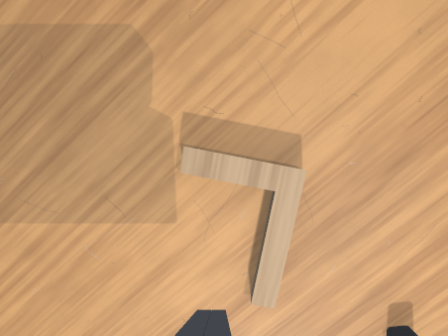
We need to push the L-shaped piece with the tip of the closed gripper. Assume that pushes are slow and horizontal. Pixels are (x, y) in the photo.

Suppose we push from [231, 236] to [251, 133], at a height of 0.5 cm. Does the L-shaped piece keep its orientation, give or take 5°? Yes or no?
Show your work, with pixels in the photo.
In the photo, it goes mostly up.
The center of mass is at [258, 211].
The push's line passes left of the center of mass.
Pushing up, left of the center of mass, turns it clockwise.
Answer: No
